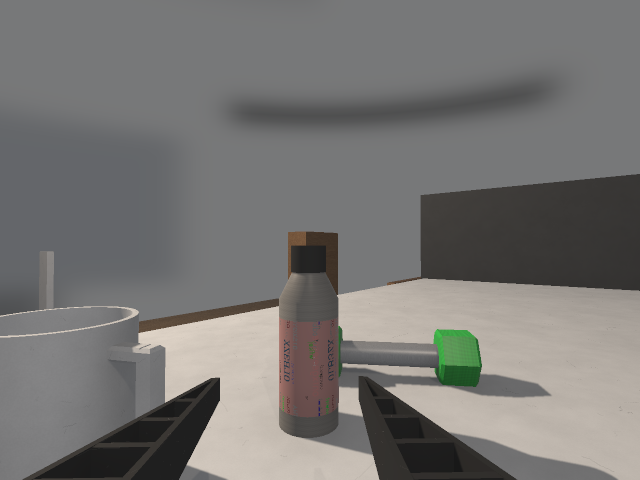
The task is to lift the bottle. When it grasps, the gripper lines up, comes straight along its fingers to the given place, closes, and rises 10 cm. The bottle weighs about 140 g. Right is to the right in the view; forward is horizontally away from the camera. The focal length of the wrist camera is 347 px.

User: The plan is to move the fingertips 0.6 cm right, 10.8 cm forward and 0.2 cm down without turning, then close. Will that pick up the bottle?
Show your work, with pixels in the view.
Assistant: Open fingertips: [270, 331] and [350, 330]
Their height above the table: 7.7 cm
Way in: clear.
The fingers overlap it by 0.3 cm from their tips.
They only catch its edge, so the first finger pushes it aside.
Answer: No.
